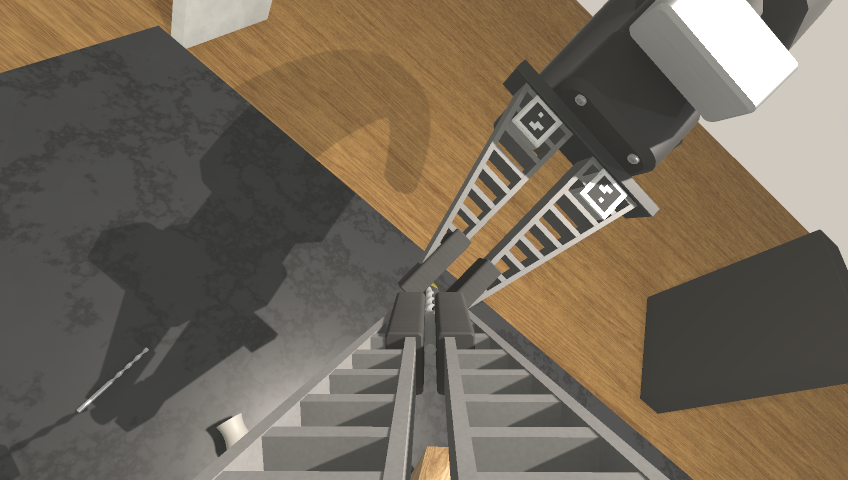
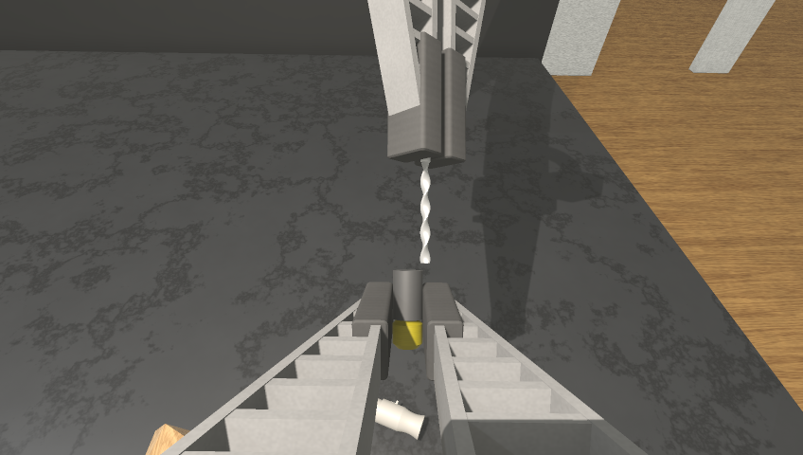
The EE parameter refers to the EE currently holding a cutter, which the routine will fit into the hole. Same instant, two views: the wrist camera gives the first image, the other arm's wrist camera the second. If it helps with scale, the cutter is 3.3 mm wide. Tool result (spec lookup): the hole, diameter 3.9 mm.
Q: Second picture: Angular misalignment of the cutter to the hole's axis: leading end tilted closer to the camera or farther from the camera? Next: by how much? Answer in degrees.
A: 0°

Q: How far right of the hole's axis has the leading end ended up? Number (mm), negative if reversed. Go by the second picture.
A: 5.6

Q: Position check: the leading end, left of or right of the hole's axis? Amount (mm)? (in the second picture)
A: right, 5.6 mm

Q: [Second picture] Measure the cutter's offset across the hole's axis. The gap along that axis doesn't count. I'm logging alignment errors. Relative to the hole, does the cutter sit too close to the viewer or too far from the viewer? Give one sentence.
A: It sits too close to the viewer.
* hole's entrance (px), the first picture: (429, 306)
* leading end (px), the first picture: (429, 290)
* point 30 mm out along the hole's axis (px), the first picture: (429, 333)
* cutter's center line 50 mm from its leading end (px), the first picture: (430, 337)
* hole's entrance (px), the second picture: (407, 270)
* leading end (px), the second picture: (425, 263)
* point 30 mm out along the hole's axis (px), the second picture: (408, 181)
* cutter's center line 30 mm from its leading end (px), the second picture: (425, 170)
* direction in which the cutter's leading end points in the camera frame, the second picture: [-0.01, 1.00, -0.07]
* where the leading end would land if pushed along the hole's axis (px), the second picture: (425, 271)
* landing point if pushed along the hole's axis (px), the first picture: (429, 288)
